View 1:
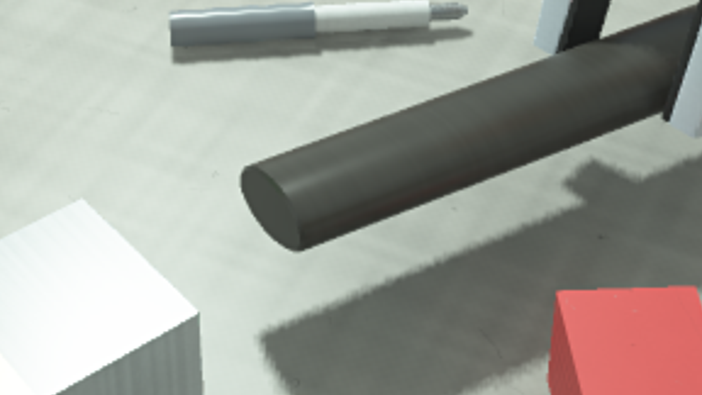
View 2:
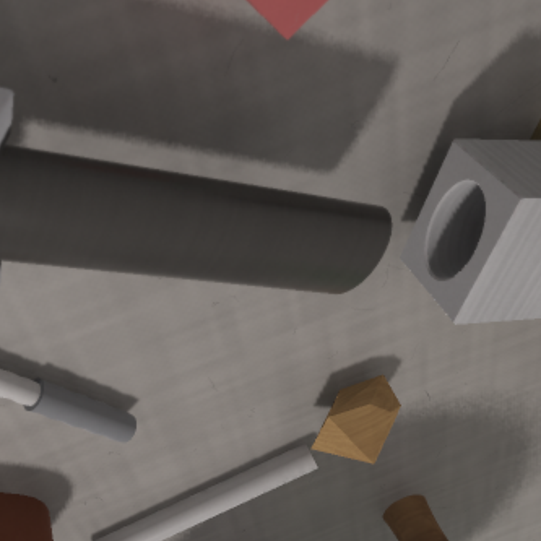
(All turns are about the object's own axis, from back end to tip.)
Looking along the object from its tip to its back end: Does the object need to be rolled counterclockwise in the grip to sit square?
no
